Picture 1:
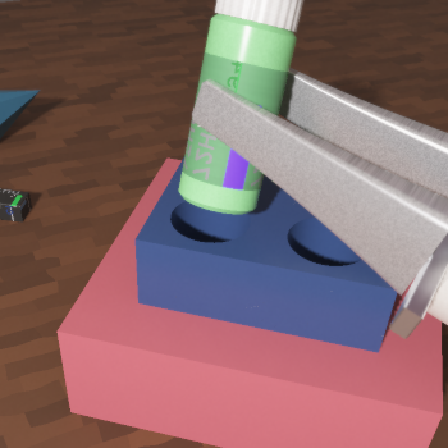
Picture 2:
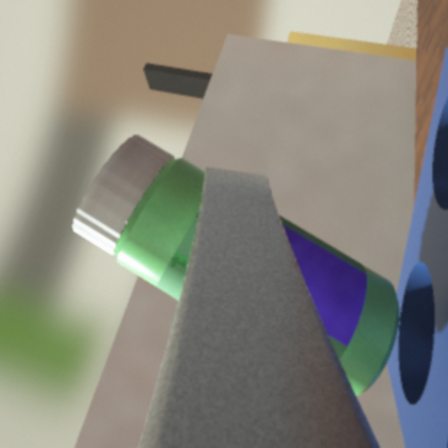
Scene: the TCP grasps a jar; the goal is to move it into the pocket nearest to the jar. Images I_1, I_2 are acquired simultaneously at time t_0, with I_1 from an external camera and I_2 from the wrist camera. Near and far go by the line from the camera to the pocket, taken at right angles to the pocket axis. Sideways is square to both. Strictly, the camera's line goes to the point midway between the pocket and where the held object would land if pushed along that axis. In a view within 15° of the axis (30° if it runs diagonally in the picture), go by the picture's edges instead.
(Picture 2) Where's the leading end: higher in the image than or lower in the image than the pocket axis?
lower

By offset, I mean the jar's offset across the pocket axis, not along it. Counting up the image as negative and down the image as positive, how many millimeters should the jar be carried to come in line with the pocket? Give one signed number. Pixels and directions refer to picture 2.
-5.3 mm

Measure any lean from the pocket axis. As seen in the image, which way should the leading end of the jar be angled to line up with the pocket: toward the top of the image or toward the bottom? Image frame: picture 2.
top

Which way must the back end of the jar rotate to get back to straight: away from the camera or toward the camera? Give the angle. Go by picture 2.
Away from the camera, 14°

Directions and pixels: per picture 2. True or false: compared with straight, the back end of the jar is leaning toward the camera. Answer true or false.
true
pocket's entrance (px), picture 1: [210, 218]
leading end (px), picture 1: [216, 202]
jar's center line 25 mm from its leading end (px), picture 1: [230, 140]
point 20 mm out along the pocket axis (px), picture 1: [212, 176]
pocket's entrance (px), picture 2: [414, 328]
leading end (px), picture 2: [367, 339]
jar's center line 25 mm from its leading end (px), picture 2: [282, 287]
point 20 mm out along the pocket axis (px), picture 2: [335, 308]
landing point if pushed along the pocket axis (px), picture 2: [413, 352]
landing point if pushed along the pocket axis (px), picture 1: [215, 226]
